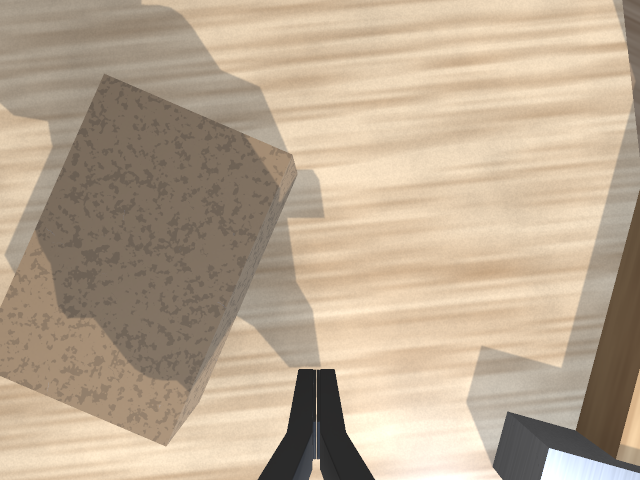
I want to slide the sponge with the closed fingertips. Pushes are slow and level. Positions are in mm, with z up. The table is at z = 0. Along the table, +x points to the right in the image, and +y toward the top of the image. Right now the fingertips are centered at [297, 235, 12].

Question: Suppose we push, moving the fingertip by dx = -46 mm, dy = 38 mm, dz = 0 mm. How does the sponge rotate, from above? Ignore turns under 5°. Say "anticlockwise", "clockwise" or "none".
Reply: none

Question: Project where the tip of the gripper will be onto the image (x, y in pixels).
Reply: [187, 281]

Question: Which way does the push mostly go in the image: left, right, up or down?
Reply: left

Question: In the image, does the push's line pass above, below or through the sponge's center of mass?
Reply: Through it
